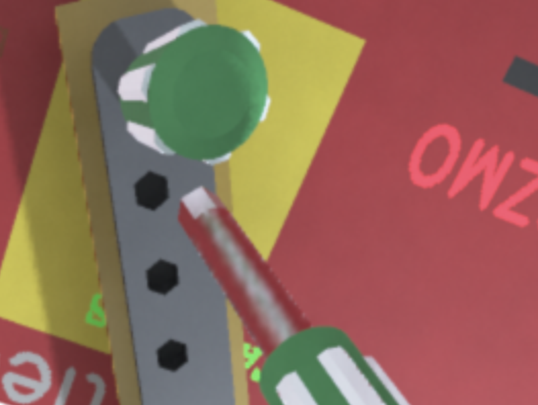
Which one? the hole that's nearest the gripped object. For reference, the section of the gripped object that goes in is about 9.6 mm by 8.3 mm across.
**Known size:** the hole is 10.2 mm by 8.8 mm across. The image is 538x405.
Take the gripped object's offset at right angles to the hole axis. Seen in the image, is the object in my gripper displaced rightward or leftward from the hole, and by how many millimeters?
Rightward, 5.2 mm
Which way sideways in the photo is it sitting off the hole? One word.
right
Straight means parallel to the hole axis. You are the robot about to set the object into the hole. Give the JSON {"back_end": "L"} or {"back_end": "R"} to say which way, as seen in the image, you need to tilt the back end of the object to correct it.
{"back_end": "L"}
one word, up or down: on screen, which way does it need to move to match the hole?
down
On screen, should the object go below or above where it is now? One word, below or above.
below
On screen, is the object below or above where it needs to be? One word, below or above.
above
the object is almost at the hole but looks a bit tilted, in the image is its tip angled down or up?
its tip is angled up.
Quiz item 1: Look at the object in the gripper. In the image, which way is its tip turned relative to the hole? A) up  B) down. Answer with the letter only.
A
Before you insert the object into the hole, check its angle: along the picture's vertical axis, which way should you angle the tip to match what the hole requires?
Down
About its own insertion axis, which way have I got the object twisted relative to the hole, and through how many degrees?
Clockwise, through 11 degrees.
